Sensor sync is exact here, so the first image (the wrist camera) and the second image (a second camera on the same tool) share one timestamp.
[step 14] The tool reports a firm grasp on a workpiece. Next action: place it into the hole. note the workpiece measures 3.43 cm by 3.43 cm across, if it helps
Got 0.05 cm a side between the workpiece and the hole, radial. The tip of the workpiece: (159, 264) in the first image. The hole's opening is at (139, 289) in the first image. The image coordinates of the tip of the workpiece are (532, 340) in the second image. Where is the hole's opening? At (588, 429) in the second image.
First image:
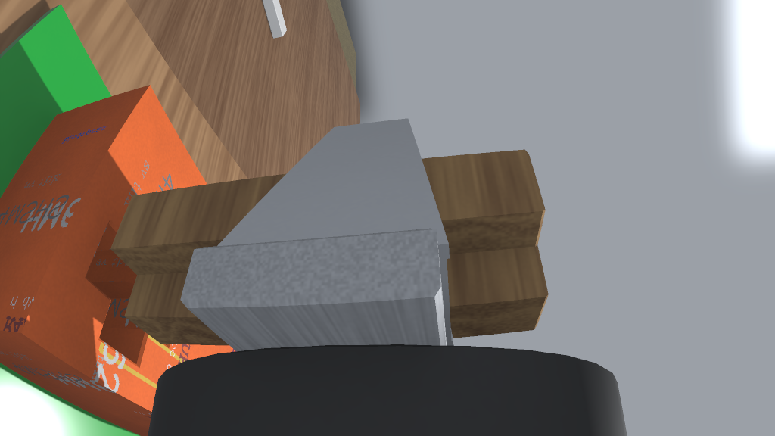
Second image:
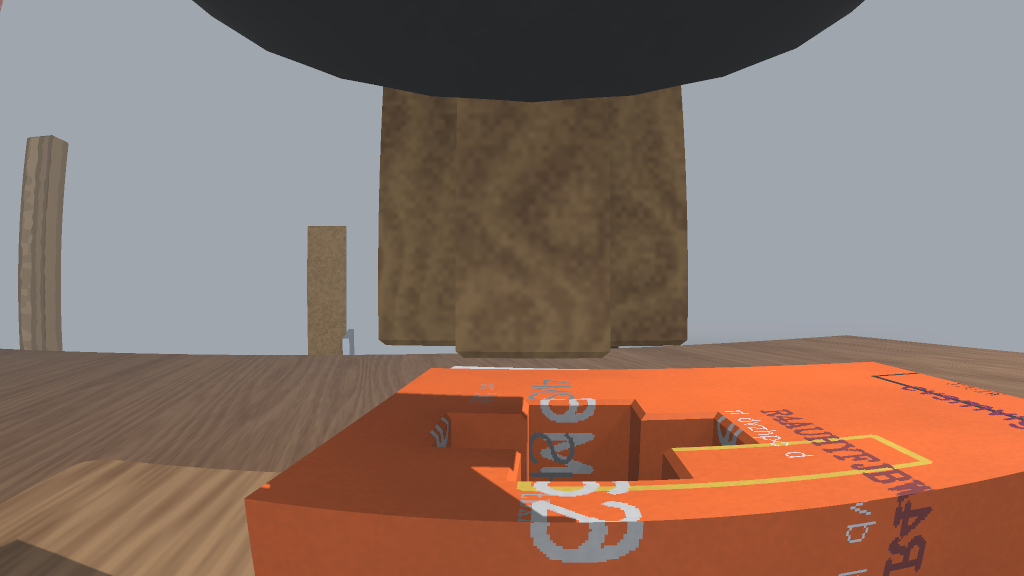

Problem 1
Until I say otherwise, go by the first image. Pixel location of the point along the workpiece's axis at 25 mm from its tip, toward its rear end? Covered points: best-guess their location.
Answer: (251, 259)
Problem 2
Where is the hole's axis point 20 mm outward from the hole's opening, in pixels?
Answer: (202, 287)
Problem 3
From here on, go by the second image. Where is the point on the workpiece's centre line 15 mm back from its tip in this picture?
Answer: (532, 216)
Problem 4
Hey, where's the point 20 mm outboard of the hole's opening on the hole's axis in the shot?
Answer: (589, 260)
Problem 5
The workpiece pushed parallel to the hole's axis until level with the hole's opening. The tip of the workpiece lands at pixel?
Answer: (532, 424)
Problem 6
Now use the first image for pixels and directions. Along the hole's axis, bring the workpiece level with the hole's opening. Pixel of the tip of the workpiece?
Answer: (128, 266)
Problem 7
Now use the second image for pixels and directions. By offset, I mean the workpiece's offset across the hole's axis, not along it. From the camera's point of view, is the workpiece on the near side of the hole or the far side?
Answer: The far side.
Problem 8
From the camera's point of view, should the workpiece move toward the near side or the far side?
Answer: Toward the near side.
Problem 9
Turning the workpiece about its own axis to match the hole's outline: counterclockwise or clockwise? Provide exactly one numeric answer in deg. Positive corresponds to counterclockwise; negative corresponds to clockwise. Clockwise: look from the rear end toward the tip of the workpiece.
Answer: -2
